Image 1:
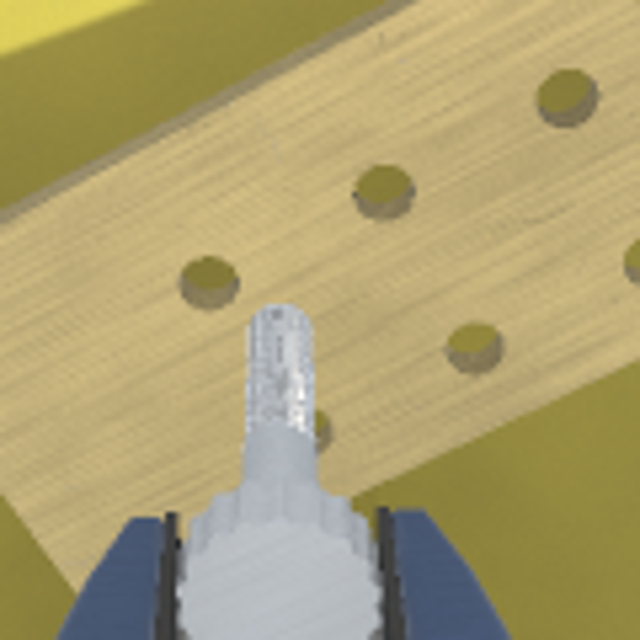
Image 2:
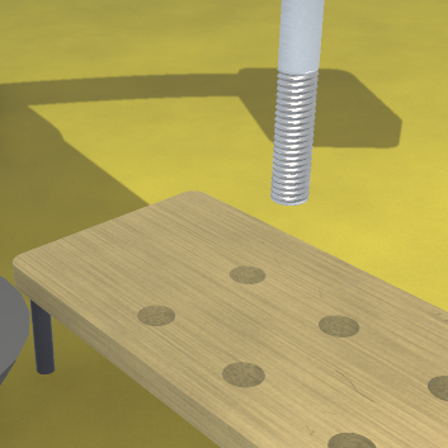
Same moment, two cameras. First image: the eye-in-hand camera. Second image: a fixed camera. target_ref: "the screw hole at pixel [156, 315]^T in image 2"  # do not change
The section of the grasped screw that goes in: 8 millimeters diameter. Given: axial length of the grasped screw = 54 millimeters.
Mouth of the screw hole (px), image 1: [304, 432]
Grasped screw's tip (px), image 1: [280, 330]
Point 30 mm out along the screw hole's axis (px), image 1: [311, 558]
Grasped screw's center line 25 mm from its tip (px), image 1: [279, 438]
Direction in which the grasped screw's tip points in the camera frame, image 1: [0.01, -0.38, 0.92]
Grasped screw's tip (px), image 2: [289, 198]
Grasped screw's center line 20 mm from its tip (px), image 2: [295, 107]
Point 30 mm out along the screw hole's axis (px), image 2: [155, 191]
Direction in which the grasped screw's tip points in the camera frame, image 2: [0.07, 0.86, 0.50]
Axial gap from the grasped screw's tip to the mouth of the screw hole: 23.8 mm
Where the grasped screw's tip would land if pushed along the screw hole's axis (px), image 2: [282, 294]
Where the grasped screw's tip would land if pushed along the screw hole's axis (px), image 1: [277, 248]
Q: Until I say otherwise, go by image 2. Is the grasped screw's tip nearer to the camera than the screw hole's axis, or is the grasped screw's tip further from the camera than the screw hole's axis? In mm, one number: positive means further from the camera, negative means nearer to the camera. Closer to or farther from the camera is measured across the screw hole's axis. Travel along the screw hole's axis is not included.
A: 10.8
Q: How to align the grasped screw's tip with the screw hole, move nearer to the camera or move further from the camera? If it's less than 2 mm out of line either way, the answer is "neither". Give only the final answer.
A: Nearer
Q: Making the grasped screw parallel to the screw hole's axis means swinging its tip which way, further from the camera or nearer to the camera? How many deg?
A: 1 degree further
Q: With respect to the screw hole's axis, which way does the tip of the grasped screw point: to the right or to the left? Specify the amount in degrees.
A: 0 degrees
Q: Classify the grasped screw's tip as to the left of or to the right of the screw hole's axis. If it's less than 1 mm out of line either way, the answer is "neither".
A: Right
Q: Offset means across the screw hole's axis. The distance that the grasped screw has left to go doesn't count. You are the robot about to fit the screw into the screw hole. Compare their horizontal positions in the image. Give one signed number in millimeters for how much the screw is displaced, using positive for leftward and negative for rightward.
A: -27.1 mm
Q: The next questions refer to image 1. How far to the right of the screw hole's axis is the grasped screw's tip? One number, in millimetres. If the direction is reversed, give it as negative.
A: -2.6
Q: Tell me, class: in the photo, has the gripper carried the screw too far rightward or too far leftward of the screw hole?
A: It has carried it too far leftward.
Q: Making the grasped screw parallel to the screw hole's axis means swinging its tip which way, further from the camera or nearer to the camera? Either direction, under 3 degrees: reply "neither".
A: neither
